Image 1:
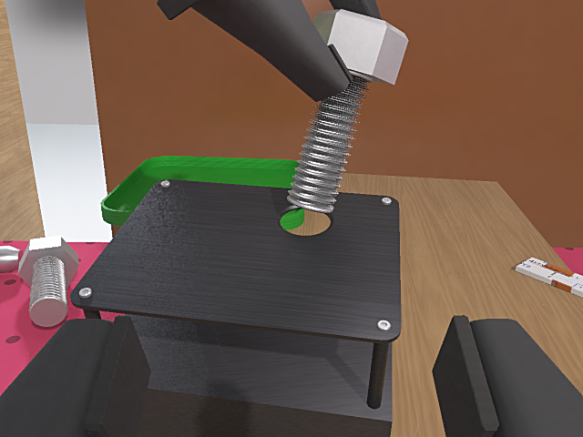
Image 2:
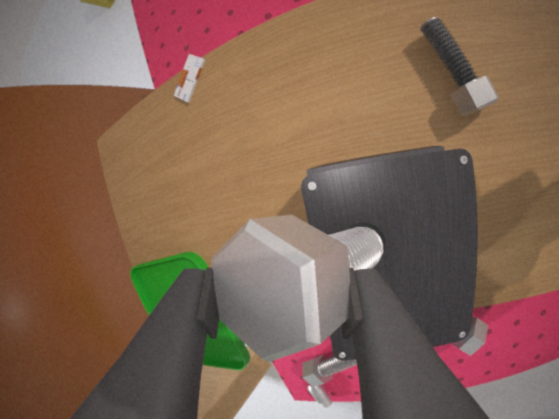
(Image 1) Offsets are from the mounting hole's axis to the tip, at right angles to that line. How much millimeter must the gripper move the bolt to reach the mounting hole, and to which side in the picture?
2 mm to the left

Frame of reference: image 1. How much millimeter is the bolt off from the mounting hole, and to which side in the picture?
2 mm to the right

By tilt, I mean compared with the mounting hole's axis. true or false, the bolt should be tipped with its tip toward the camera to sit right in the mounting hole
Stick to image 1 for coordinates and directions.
false

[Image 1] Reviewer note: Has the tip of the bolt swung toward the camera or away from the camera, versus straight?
The tip has swung 21° toward the camera.

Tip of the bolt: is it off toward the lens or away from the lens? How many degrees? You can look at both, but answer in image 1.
Toward the lens, 21°

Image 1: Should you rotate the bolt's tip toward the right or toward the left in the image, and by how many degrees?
Toward the right, 15°

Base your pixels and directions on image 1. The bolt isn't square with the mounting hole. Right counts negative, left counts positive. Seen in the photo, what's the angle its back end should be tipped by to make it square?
15°
